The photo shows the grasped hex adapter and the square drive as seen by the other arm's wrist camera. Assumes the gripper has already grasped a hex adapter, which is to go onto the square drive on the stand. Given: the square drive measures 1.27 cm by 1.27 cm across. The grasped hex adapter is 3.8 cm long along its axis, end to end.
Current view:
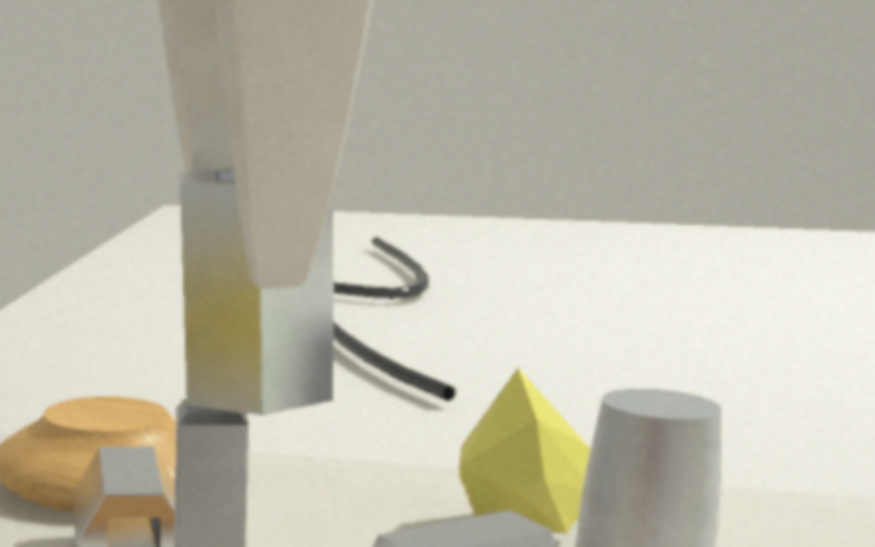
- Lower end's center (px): [257, 393]
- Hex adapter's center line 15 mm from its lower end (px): [256, 310]
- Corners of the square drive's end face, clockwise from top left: [181, 398], [239, 398], [243, 414], [183, 414]
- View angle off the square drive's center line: 74°
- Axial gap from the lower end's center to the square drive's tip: 3 mm
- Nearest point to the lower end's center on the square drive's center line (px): [212, 391]
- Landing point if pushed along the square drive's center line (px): [256, 407]

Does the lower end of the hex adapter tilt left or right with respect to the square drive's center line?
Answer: Right

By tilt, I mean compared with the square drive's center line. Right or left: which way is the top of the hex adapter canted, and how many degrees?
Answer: Left, 2 degrees
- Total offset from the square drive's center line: 8 mm
